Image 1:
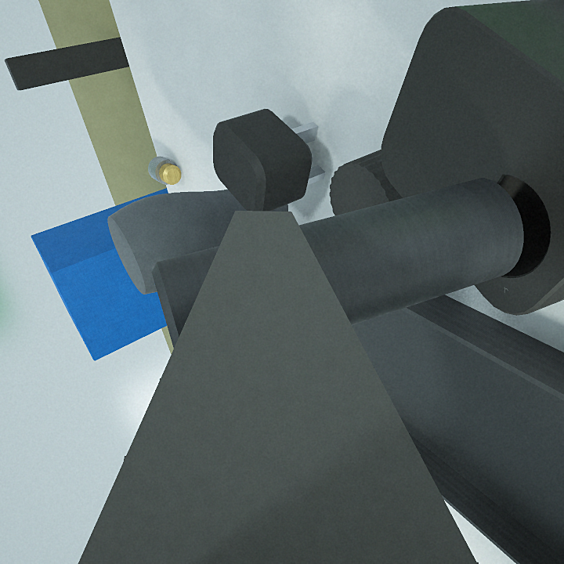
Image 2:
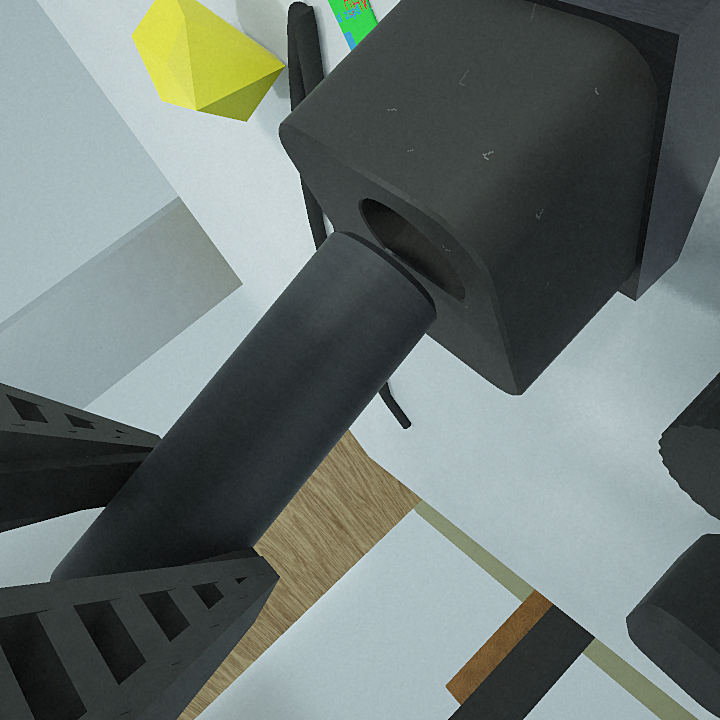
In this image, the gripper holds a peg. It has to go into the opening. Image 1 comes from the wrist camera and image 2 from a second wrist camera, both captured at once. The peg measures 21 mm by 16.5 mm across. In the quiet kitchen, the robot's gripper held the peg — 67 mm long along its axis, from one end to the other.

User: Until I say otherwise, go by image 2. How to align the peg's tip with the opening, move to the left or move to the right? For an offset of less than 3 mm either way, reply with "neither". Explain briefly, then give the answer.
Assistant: Leading end at (387, 272), opening at (410, 252)
Gap along the axis ≈ 4.4 mm
Pushed straight in, it lands at (407, 251)
Its miss has a component of 3.3 px to the left
Scale that way ≈ 6.47 px/mm
Offset = 3.3 / 6.47 = 0.5 mm
=> neither
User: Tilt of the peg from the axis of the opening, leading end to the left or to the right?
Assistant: Left
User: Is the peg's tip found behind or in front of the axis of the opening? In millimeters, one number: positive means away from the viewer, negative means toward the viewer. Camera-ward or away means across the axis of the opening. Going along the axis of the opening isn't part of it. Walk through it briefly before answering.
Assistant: Image 2: leading end at (387, 272), opening at (410, 252)
Image 1: leading end at (486, 227), opening at (501, 227)
Let g be the gap along the axis, d the offset away from image 2's camera, and s the offset to the right in image 2
s ≈ -0.5 mm
In image 2 it looks 4.5 mm out along the axis: 0.97 g + 0.26 d = 4.5
In image 1 it looks -1.0 mm across the axis (down is positive): -1.0 d - 0.07 s = -1.0
Solving: g = 4.4 mm, d = 1.0 mm
=> 1.0
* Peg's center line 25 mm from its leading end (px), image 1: (380, 258)
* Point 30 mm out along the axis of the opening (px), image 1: (383, 262)
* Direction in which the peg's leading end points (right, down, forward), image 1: [0.93, -0.27, 0.25]
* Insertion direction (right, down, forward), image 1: [0.91, -0.26, 0.32]
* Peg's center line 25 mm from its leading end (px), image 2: (285, 397)
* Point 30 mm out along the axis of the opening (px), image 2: (276, 394)
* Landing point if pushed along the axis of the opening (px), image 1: (502, 222)
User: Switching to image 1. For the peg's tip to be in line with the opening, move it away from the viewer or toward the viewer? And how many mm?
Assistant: Away, 0.6 mm
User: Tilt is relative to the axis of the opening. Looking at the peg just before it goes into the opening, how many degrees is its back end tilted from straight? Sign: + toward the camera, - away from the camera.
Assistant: -4°
